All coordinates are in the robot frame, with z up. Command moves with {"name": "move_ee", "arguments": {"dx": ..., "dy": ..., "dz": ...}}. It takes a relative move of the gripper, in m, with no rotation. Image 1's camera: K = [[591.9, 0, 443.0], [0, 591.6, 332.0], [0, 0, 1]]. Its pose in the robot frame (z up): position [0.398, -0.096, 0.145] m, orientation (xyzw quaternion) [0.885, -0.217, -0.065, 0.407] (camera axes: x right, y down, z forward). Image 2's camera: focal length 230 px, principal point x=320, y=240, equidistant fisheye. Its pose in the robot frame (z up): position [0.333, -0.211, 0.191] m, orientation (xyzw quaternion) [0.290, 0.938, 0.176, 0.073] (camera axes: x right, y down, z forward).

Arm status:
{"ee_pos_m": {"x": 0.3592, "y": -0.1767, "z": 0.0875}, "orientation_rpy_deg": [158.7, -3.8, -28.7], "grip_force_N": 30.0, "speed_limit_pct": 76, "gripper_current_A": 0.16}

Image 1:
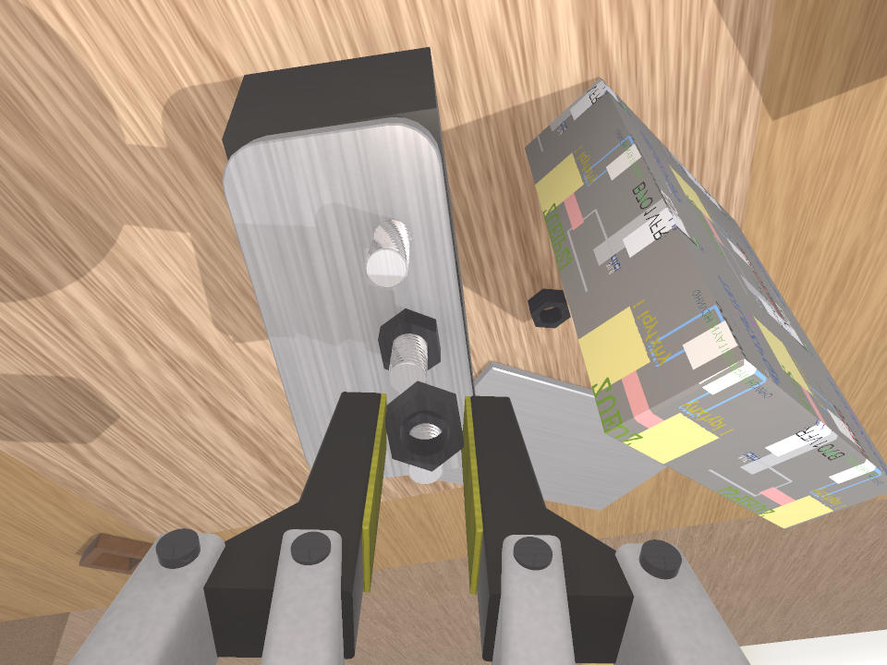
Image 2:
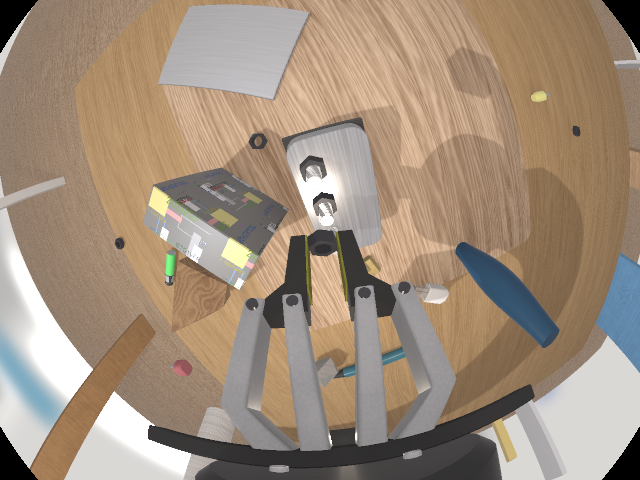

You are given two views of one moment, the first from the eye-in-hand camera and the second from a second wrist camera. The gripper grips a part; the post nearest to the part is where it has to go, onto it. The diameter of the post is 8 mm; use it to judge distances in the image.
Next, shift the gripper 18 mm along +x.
{"name": "move_ee", "arguments": {"dx": 0.0180, "dy": 0.0000, "dz": 0.0000}}
